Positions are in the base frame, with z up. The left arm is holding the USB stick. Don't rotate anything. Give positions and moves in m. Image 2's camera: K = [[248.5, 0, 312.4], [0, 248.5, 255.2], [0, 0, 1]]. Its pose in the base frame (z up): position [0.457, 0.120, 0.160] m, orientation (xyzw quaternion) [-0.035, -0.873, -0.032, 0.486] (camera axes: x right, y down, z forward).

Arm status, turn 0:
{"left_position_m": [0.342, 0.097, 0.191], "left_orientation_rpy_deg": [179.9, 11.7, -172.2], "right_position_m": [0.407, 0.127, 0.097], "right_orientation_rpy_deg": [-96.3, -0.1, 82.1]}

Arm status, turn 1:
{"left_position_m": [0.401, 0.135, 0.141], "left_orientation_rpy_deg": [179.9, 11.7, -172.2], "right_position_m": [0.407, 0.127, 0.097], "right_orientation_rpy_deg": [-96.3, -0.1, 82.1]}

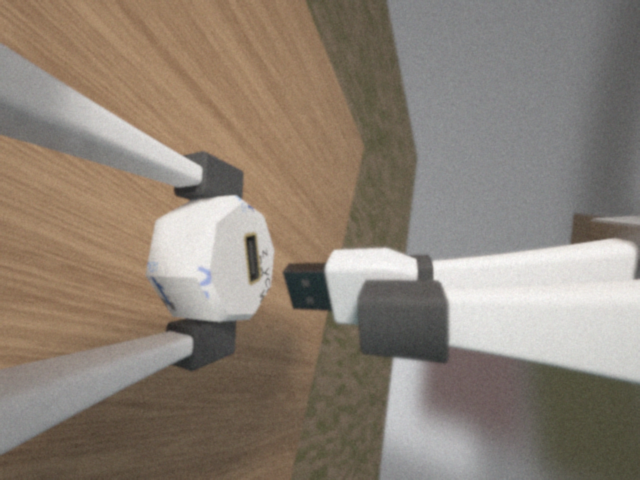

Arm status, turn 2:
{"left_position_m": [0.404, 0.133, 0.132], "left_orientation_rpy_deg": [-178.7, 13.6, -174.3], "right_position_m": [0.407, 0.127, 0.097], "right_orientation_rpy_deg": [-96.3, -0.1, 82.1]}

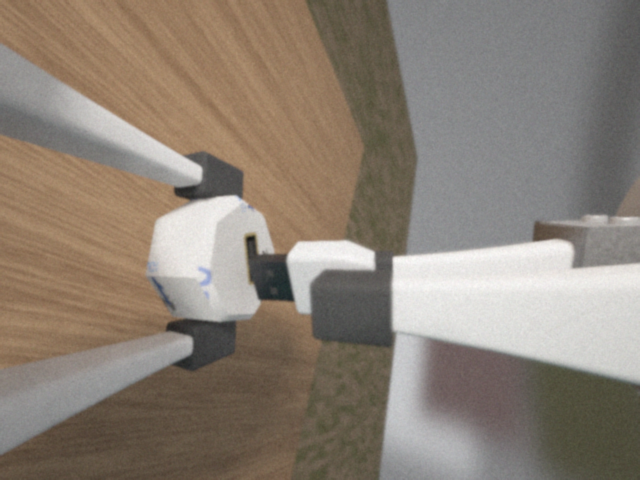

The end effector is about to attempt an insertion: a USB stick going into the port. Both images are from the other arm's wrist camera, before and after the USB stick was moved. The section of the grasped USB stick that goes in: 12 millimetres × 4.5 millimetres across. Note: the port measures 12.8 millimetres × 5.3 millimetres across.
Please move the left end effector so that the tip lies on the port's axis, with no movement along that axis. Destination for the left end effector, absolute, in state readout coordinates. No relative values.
[0.401, 0.128, 0.131]
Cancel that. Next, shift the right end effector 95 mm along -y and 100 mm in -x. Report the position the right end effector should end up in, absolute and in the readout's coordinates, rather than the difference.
[0.307, 0.032, 0.097]
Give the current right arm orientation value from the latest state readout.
[-96.3, -0.1, 82.1]
